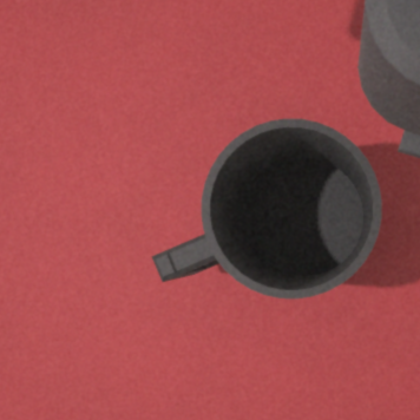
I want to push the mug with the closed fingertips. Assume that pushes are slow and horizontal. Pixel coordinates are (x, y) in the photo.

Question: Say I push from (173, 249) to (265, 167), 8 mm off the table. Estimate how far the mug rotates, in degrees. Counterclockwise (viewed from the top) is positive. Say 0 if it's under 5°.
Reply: -37
